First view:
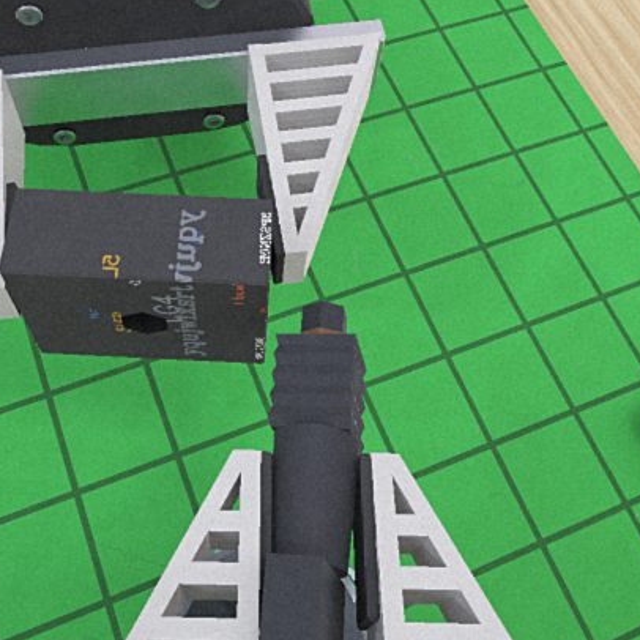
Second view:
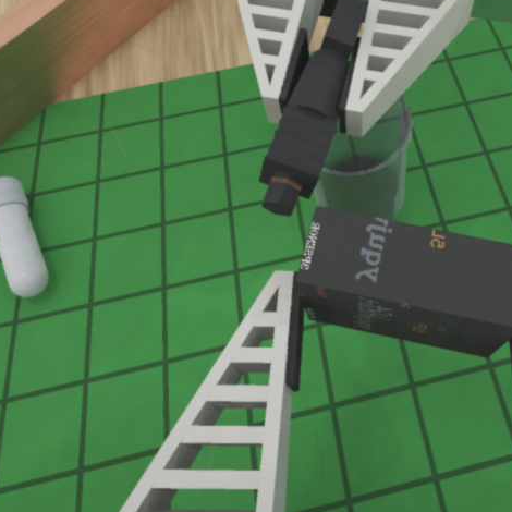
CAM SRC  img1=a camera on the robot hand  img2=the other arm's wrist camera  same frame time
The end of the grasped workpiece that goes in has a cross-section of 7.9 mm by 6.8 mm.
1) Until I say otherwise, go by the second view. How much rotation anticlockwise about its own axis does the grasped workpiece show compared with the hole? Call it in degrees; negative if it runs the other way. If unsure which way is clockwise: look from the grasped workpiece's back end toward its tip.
14
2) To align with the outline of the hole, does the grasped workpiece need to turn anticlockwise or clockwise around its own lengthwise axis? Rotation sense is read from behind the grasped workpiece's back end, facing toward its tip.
Clockwise
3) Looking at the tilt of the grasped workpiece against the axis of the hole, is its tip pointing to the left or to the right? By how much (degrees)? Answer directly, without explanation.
Left, 3°
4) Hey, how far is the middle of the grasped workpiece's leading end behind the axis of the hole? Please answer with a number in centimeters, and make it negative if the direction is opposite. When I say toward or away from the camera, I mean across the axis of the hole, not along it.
-0.60
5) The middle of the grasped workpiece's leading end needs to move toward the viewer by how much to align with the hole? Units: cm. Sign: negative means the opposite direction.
-0.60
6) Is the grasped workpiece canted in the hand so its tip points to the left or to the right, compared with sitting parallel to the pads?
Left
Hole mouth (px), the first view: (144, 323)
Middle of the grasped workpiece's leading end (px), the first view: (325, 311)
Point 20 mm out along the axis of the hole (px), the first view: (130, 436)
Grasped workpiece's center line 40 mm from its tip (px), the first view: (308, 569)
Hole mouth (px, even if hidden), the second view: (412, 252)
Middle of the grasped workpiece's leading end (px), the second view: (276, 209)
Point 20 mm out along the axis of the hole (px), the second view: (426, 174)
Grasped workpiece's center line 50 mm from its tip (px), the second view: (341, 36)
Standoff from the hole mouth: 0.03 cm
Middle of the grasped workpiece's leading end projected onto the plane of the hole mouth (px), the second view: (276, 210)
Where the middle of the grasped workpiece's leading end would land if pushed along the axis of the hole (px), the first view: (325, 309)
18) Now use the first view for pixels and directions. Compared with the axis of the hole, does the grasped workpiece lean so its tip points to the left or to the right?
Right
